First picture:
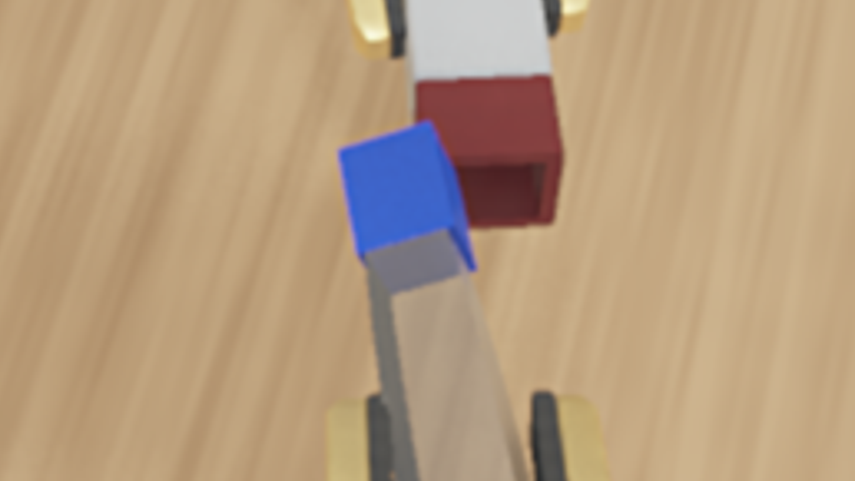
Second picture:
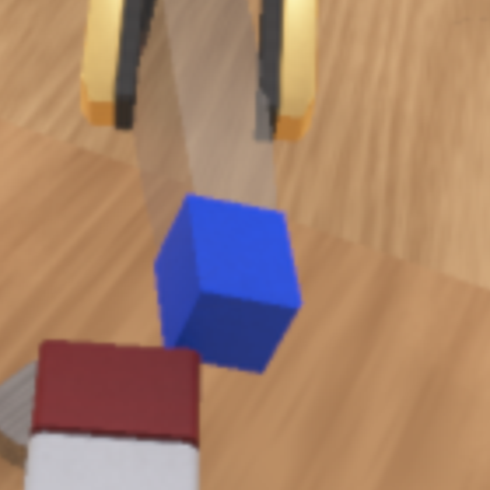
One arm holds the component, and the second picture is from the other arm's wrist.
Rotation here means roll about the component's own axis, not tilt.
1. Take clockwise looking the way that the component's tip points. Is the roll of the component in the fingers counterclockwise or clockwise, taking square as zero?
counterclockwise

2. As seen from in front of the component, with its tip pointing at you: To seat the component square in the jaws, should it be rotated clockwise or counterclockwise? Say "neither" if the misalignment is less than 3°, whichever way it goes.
counterclockwise

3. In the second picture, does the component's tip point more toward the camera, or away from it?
toward

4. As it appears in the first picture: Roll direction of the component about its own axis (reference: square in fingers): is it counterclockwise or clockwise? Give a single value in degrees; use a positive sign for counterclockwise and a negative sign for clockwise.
16
